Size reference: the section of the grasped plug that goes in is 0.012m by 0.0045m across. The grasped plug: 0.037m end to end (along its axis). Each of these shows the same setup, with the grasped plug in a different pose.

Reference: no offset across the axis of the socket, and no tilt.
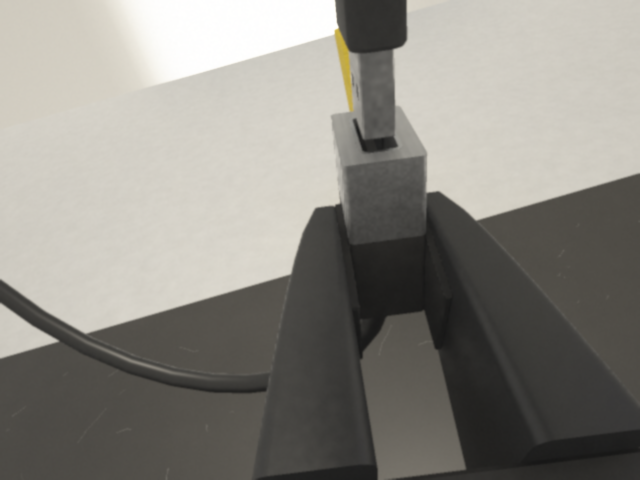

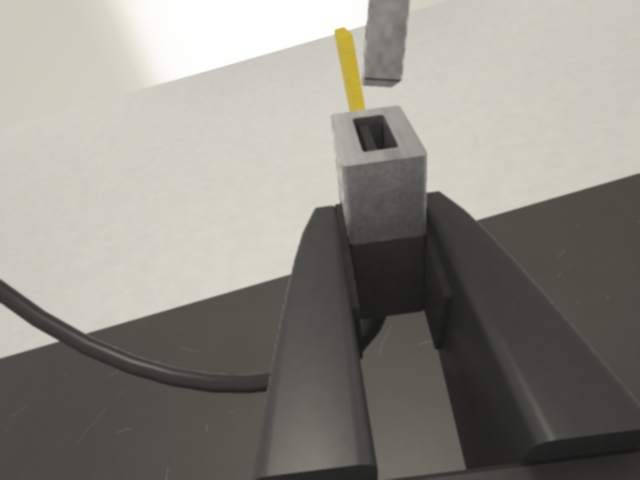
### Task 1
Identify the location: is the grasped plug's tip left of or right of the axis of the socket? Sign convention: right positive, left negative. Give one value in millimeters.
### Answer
1.1
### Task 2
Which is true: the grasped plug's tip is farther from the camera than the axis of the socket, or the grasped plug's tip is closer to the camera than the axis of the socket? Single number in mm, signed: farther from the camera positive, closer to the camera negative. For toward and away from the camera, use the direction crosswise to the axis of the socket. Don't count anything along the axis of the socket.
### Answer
-5.3
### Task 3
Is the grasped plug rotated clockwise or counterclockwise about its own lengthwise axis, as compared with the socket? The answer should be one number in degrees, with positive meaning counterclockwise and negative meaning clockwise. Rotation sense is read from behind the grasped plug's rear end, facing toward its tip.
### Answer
-7
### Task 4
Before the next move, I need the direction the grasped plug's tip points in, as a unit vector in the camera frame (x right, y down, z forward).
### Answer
[-0.06, 0.96, 0.27]

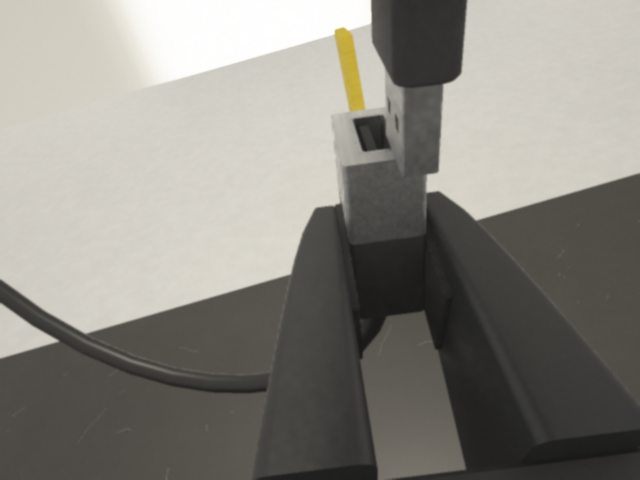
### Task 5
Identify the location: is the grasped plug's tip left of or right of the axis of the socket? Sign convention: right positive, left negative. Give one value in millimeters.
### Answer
5.0
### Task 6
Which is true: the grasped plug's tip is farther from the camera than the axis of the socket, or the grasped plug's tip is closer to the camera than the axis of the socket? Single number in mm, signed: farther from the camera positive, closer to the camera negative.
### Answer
-8.4
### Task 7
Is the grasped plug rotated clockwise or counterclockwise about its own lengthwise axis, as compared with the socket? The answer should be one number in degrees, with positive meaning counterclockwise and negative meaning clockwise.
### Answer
-1
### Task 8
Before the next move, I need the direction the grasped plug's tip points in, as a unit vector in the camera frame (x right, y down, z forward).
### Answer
[0.11, 0.78, 0.62]

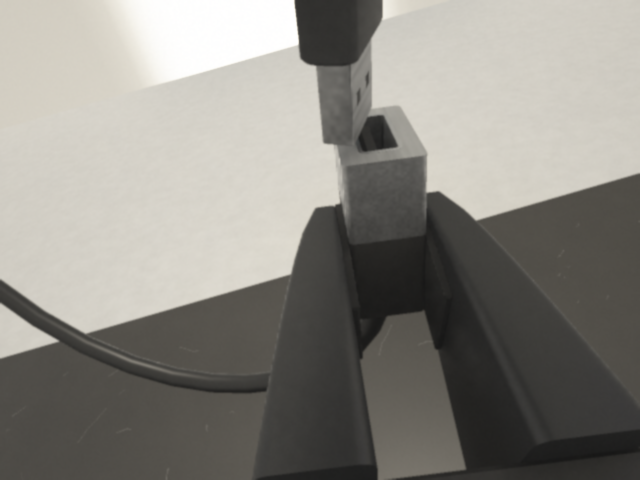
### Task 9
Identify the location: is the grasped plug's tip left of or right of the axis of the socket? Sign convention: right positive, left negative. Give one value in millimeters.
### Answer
-3.6
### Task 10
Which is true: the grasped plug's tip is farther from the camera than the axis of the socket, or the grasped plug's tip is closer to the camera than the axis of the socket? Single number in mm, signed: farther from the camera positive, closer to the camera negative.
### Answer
-0.6
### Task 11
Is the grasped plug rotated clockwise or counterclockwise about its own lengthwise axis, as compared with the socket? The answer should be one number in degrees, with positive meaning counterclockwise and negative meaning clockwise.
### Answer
-21
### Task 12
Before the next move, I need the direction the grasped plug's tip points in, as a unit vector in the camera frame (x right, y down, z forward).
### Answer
[0.08, 0.74, 0.67]

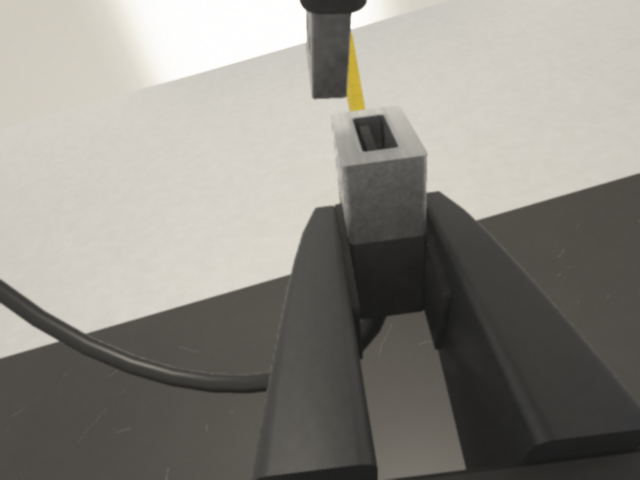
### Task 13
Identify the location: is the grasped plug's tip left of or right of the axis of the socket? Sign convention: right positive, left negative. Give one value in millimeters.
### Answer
-6.1
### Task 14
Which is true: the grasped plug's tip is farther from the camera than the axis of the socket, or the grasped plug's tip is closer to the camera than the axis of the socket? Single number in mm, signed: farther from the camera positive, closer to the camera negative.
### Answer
-0.9
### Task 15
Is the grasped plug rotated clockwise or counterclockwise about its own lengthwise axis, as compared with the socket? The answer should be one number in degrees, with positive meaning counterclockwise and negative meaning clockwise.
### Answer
0
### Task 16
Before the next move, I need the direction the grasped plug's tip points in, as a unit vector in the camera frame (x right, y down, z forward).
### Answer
[-0.01, 0.63, 0.78]

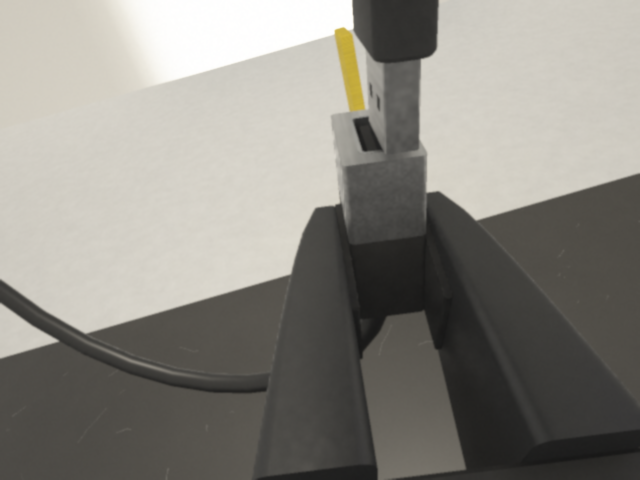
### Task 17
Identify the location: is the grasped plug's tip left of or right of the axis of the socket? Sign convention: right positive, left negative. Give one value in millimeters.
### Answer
2.6
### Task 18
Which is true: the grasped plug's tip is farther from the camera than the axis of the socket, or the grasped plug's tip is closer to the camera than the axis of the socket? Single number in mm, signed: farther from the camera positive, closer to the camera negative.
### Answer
-4.4
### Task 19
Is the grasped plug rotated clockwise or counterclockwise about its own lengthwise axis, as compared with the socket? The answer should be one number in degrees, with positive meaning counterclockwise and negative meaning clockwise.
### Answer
2
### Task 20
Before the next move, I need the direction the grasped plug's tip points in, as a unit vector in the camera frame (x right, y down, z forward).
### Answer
[0.11, 0.81, 0.58]

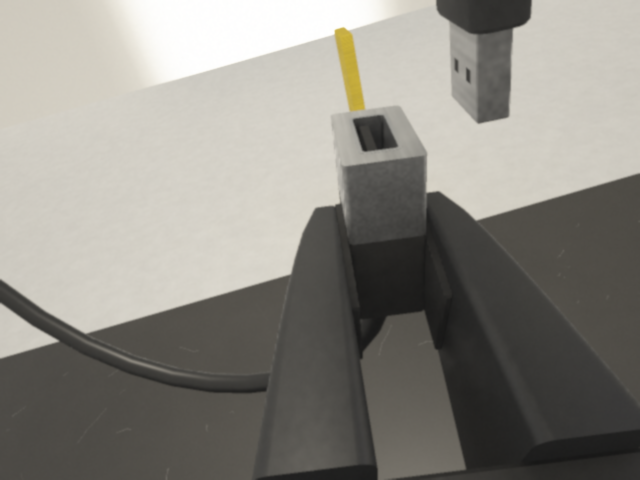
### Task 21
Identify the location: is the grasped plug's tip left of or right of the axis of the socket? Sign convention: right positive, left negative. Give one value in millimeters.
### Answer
14.9
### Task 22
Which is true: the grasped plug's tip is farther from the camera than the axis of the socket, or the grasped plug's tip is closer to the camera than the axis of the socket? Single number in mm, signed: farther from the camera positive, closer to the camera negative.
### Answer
3.5
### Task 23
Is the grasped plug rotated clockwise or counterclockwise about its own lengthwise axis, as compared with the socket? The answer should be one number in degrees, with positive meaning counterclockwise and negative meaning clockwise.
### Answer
0
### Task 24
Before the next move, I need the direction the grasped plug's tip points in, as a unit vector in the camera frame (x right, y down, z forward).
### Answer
[0.19, 0.80, 0.57]

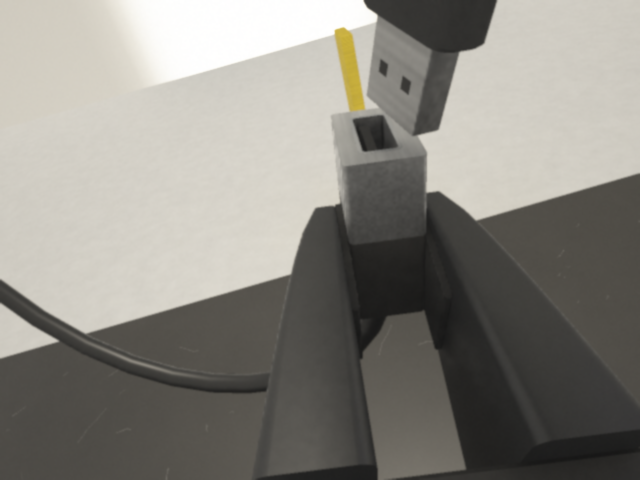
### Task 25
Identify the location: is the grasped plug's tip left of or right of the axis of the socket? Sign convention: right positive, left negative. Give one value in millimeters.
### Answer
3.9
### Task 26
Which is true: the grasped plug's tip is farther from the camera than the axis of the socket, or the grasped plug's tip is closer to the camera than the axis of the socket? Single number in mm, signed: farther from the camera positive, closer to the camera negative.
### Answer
-1.5
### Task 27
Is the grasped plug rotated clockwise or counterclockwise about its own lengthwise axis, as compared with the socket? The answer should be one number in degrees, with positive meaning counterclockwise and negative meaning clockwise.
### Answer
23
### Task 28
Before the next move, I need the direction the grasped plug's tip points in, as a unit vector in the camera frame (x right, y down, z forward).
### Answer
[-0.06, 0.71, 0.70]
